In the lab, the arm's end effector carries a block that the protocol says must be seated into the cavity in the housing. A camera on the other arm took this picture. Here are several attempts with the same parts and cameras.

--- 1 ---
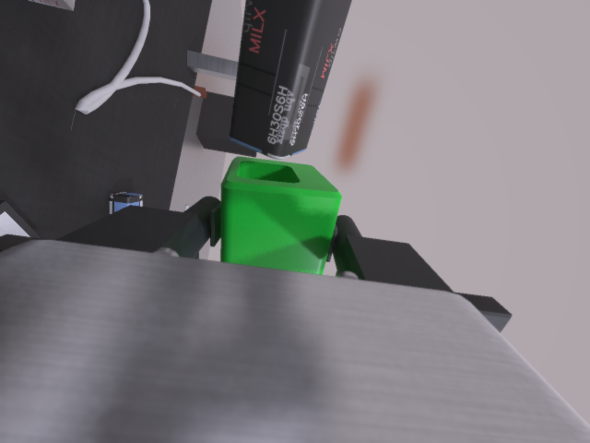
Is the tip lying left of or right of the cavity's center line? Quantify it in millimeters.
0.2 mm right

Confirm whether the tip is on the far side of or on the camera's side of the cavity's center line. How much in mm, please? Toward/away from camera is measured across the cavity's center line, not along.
2.1 mm to the camera's side

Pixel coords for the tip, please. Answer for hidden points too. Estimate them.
(270, 145)

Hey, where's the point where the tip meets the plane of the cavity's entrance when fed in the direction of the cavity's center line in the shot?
(268, 172)

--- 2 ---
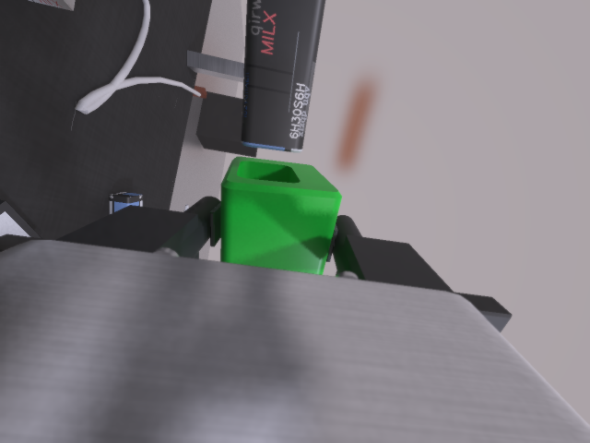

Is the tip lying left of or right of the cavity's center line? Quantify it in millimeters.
0.0 mm

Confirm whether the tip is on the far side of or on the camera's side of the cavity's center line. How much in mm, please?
0.0 mm

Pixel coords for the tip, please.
(270, 144)

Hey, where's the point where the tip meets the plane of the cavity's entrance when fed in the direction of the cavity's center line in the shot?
(267, 170)

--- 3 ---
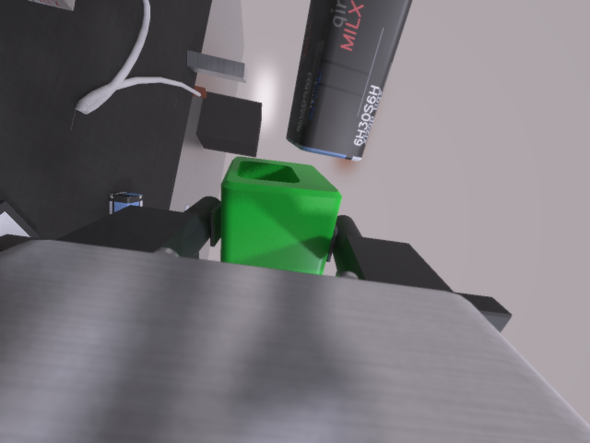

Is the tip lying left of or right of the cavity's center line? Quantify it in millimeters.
17.5 mm right

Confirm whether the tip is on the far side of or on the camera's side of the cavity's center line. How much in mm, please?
8.1 mm to the camera's side

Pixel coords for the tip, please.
(319, 149)

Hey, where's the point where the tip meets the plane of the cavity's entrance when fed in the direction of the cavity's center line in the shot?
(313, 182)

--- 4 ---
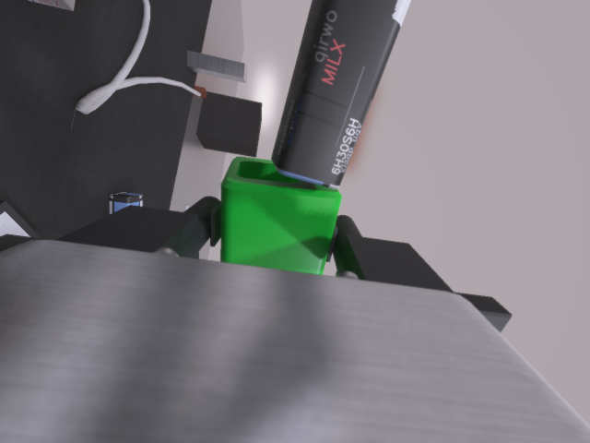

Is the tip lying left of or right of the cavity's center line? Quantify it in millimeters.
12.1 mm right

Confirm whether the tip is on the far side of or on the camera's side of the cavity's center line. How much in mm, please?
11.5 mm to the camera's side

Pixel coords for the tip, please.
(301, 173)

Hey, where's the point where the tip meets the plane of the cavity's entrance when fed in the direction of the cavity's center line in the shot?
(299, 182)
